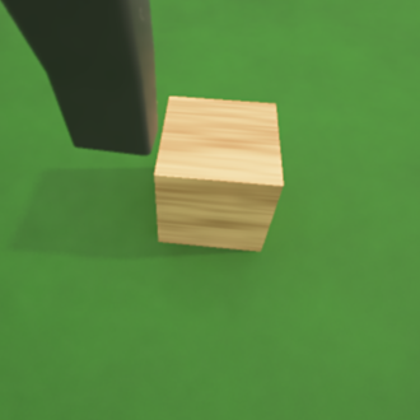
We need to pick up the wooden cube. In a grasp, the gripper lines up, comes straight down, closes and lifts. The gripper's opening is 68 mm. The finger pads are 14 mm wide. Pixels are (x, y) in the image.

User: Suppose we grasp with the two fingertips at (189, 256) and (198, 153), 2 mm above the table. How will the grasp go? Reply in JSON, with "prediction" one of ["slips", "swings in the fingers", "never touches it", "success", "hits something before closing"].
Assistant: {"prediction": "success"}
